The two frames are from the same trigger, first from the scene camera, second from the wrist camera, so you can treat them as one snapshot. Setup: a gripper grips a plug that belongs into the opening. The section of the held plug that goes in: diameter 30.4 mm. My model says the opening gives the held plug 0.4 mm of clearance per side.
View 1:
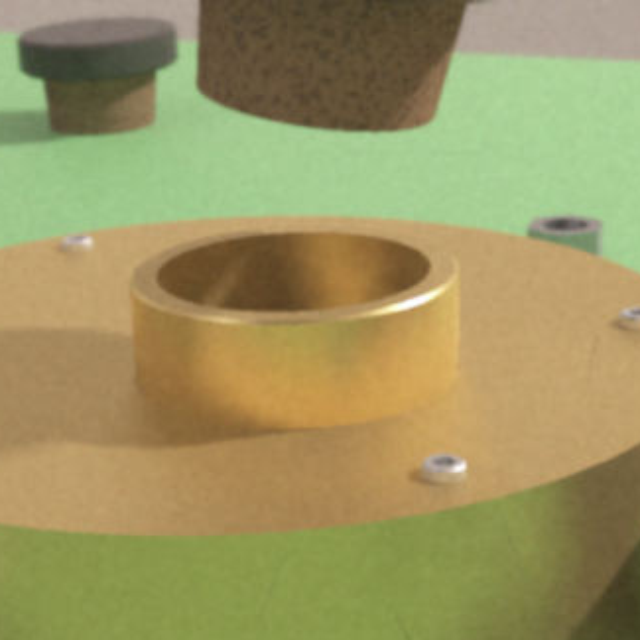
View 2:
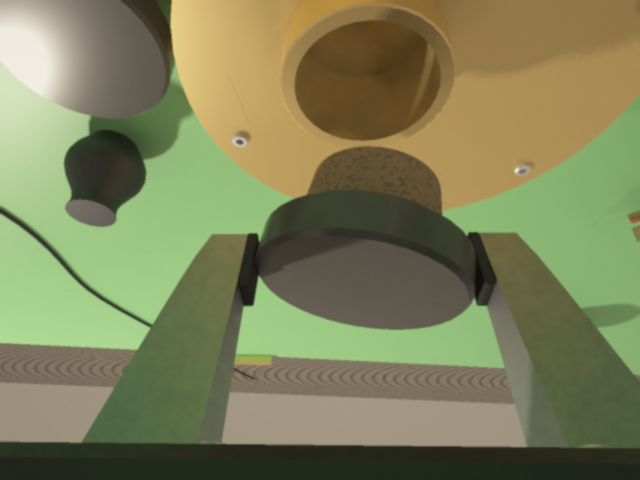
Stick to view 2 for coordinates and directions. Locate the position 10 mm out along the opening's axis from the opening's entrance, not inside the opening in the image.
(368, 121)

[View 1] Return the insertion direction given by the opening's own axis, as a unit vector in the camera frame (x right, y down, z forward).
[0.07, 0.92, 0.39]

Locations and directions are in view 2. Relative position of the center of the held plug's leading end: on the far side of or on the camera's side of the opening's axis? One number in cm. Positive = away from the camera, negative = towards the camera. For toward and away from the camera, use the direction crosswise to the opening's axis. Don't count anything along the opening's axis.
1.42

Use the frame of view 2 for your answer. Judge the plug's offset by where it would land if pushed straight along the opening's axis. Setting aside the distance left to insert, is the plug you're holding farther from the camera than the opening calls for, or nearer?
Farther

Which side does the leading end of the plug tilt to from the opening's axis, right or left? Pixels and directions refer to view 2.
right

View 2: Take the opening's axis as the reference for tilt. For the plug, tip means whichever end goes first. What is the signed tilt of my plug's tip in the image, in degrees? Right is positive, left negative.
10°

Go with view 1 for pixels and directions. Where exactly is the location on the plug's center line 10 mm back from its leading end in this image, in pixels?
(328, 12)

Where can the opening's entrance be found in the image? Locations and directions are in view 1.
(292, 269)

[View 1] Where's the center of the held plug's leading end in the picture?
(315, 98)

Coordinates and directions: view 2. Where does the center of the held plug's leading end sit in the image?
(375, 190)

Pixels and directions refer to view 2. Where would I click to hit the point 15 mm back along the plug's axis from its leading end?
(366, 248)

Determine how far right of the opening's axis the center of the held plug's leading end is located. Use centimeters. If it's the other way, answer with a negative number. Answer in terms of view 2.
0.05

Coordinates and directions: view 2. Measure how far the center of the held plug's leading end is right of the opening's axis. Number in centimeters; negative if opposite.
0.05

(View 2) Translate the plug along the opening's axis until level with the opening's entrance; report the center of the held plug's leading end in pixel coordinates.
(372, 136)

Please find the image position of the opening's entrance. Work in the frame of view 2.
(366, 88)

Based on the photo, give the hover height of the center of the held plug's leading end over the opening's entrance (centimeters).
1.66

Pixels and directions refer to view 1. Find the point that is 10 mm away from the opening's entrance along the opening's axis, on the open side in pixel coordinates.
(289, 183)

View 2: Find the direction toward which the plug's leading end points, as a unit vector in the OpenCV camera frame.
[0.19, -0.85, 0.49]

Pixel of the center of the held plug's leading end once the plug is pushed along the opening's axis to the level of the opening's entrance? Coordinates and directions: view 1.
(318, 235)

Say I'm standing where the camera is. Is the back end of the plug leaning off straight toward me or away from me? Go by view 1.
Toward

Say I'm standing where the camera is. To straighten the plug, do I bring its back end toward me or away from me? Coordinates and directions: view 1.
Away
